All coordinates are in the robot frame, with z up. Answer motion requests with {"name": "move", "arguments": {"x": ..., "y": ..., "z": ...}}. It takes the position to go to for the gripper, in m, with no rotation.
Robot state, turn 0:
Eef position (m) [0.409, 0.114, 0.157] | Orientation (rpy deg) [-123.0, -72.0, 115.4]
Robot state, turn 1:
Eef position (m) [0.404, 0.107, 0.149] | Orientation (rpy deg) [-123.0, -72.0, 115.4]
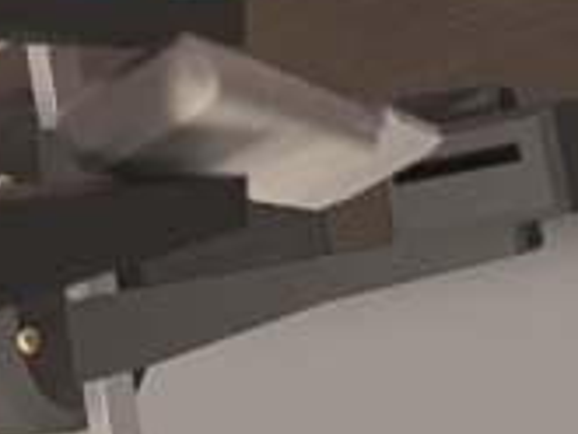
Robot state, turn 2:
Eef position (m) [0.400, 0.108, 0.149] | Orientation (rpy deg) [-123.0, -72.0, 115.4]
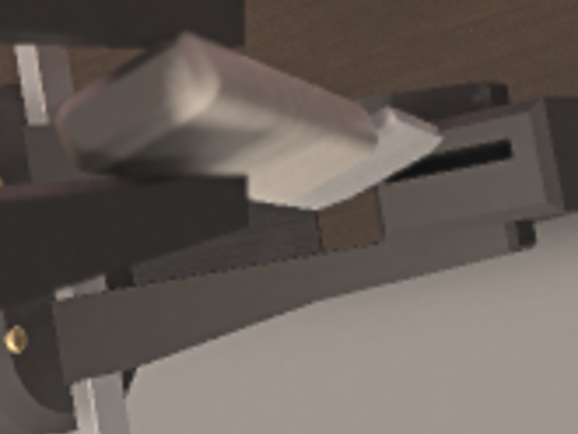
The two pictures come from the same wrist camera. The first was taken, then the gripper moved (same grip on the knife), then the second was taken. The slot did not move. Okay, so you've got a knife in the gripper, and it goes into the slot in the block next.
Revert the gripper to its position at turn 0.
{"name": "move", "arguments": {"x": 0.409, "y": 0.114, "z": 0.157}}
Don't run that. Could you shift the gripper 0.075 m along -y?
{"name": "move", "arguments": {"x": 0.400, "y": 0.033, "z": 0.149}}
